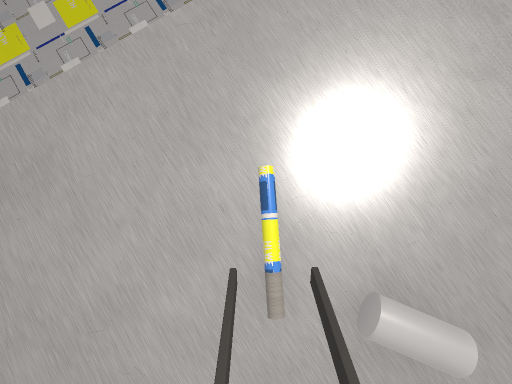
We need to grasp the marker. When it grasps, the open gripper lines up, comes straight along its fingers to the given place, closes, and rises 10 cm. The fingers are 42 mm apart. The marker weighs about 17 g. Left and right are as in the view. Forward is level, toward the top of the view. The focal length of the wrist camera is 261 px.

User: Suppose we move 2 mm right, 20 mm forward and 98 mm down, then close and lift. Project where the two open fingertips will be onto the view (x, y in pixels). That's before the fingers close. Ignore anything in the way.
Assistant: (247, 237) and (291, 237)

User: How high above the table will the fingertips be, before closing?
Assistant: 9 mm

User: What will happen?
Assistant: It's held firmly, and lifts cleanly.

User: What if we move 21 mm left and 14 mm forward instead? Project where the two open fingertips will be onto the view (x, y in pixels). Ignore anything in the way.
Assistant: (200, 251) and (273, 250)
